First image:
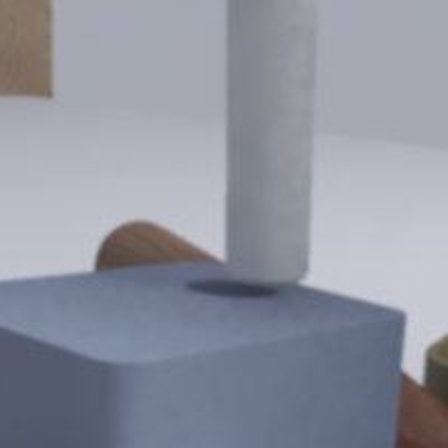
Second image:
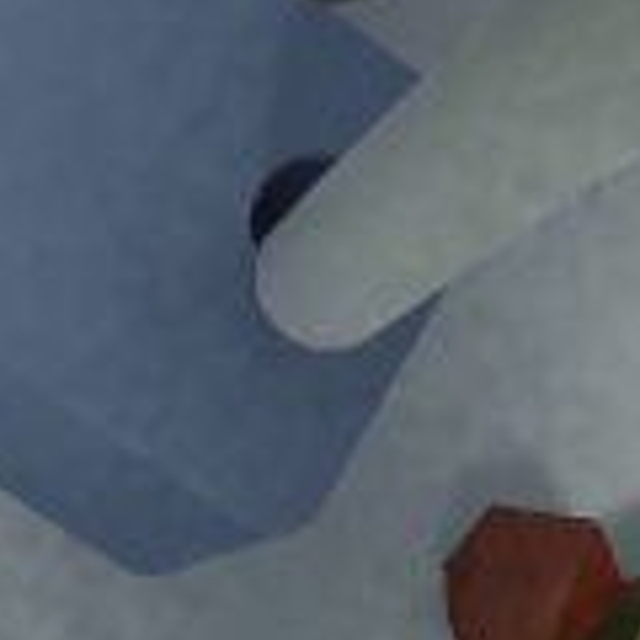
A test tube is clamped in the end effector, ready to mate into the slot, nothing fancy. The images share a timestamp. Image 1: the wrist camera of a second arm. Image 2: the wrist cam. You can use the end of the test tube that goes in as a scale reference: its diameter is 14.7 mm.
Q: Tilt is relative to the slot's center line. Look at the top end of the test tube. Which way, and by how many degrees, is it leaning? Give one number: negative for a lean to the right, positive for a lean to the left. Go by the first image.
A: +2°
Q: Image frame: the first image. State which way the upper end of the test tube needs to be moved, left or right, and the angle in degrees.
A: Right, 2 degrees
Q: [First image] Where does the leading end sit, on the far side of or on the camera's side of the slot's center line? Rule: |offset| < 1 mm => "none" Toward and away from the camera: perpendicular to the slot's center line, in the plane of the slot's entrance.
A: Camera's side
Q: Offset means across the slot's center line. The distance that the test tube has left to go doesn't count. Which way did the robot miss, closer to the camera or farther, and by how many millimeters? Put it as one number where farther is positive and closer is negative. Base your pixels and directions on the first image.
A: -4 mm
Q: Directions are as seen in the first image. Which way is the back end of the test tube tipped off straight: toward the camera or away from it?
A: The back end is tipped toward the camera.
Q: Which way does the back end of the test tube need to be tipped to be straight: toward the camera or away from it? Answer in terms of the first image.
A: The back end needs to be tipped away from the camera.
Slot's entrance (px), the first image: (232, 287)
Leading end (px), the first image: (267, 276)
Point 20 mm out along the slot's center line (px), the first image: (236, 172)
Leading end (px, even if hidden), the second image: (321, 282)
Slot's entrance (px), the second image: (329, 229)
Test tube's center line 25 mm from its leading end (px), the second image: (413, 205)
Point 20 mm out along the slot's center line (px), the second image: (412, 171)
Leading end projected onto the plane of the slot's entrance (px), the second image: (309, 290)
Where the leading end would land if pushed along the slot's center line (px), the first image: (266, 293)
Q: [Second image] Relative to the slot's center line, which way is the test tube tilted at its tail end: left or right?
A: Left
